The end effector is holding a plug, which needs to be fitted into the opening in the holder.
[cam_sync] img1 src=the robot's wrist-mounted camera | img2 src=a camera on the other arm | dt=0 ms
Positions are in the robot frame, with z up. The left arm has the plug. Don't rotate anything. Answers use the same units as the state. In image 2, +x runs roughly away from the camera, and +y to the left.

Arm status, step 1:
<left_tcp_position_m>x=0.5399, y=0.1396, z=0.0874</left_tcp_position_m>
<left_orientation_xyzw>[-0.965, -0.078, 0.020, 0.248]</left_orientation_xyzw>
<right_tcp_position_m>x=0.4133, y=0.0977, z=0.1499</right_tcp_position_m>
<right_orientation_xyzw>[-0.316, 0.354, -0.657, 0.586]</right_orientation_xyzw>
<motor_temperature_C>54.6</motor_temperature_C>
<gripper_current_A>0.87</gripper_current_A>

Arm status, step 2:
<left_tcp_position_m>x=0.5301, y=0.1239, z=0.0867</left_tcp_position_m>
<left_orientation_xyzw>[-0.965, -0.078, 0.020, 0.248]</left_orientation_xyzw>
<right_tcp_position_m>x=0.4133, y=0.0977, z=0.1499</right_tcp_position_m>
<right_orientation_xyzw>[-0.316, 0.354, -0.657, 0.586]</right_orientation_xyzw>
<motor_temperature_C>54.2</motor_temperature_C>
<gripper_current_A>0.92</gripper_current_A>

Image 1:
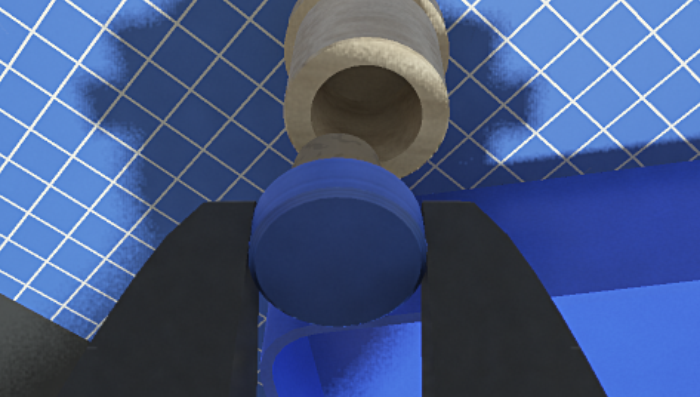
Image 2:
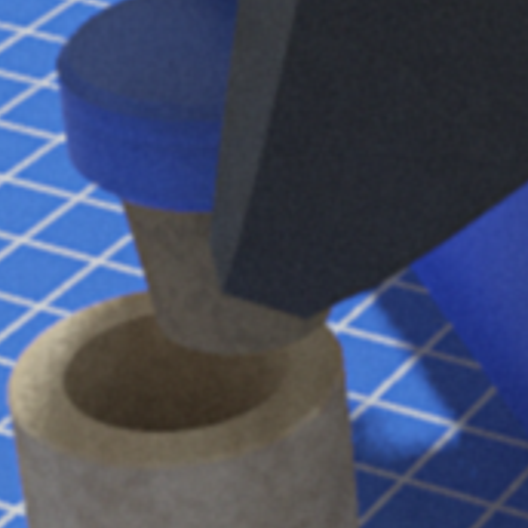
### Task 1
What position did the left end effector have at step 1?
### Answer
x=0.5399, y=0.1396, z=0.0874
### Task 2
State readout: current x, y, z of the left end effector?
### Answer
x=0.5301, y=0.1239, z=0.0867
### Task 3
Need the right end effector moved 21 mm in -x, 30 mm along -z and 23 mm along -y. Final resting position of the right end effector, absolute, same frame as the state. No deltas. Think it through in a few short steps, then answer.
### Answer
Now at x=0.4133, y=0.0977, z=0.1499
Move by x=-0.0210, y=-0.0230, z=-0.0300
x: 0.4133 - 0.0210 = 0.3923
y: 0.0977 - 0.0230 = 0.0747
z: 0.1499 - 0.0300 = 0.1199
Answer: x=0.3923, y=0.0747, z=0.1199
